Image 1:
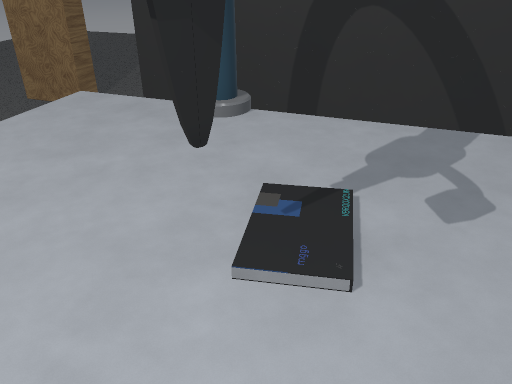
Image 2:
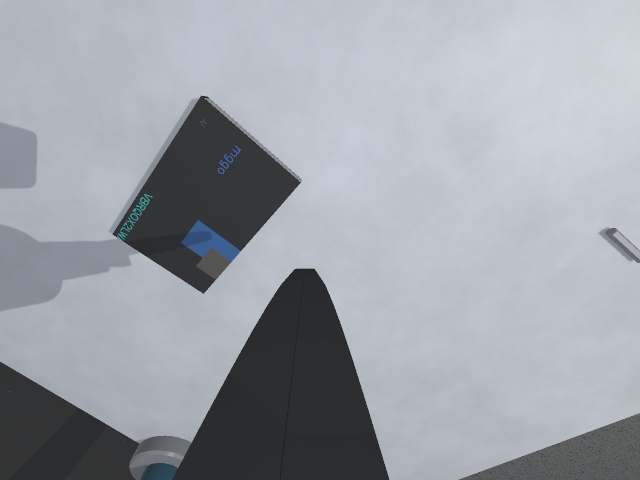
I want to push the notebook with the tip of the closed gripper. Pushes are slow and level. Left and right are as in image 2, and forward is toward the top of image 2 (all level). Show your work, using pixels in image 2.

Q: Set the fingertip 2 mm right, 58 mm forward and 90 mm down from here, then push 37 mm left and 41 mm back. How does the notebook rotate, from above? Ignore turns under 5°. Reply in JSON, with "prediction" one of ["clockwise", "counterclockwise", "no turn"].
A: Center of mass: (205, 207)
Path: (312, 136) to (265, 193)
Looking along the push, its line passes 29 mm left of the center of mass.
Pushing on the left turns it clockwise.
Answer: {"prediction": "clockwise"}
